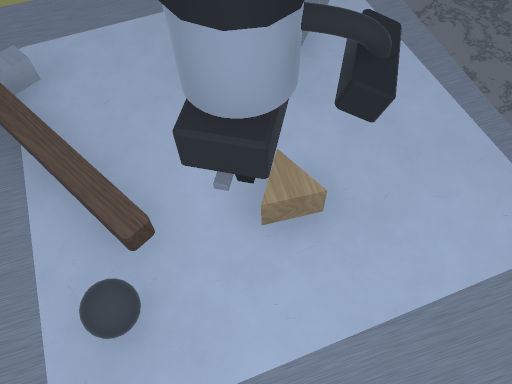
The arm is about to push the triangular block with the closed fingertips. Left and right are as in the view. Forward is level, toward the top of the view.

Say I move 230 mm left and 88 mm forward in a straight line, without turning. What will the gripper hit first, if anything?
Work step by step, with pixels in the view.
Path of the gripper's tip: (247, 178) to (7, 105)
Height above the table: 15 mm to 15 mm
After 194 mm, a finger hits the hammer at (40, 118).
Answer: The hammer
